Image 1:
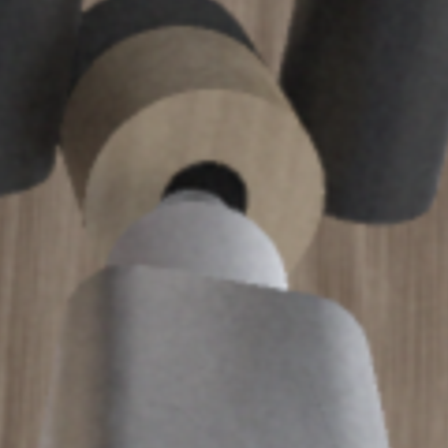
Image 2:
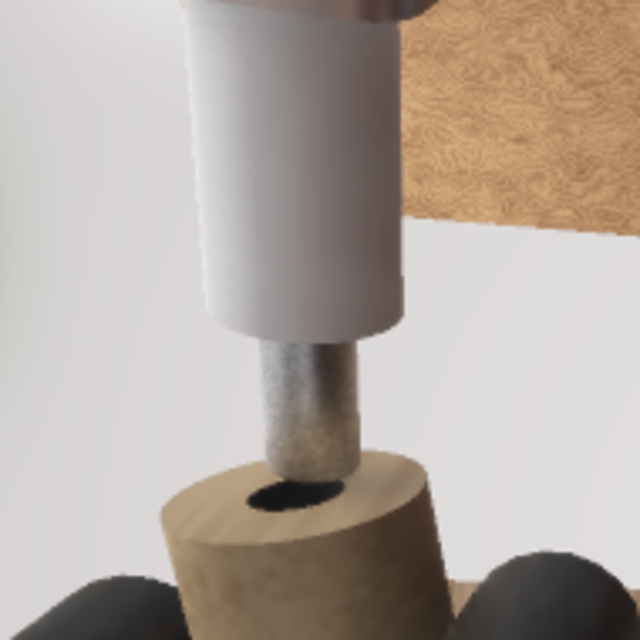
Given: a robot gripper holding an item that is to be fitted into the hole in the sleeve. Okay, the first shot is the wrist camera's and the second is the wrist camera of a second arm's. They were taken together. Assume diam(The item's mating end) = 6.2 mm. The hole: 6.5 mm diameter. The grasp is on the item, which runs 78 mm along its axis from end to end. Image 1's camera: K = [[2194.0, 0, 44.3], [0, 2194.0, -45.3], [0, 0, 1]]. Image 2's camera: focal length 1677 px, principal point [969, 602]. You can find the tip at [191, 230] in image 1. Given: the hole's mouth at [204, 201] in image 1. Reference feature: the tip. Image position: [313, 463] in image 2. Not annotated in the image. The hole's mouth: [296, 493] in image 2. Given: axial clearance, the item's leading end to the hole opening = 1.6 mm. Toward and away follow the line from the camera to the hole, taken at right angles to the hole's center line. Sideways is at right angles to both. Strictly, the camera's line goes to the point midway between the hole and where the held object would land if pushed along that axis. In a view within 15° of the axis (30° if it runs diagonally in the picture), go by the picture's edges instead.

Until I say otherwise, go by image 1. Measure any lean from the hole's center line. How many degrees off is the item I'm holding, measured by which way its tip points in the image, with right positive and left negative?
7°
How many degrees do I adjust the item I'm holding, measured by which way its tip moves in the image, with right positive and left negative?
-7°
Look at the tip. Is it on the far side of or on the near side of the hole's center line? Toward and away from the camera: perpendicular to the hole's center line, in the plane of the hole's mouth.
Far side
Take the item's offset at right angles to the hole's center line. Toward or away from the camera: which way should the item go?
Toward the camera
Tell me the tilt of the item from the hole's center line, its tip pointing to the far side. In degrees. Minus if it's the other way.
+10
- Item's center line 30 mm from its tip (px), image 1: [198, 405]
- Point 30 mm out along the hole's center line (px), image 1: [303, 419]
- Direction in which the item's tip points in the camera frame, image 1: [0.05, -0.22, 0.97]
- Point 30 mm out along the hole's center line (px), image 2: [192, 40]
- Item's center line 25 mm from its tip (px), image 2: [297, 103]
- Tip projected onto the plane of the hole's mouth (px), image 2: [318, 484]
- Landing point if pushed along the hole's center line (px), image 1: [187, 220]
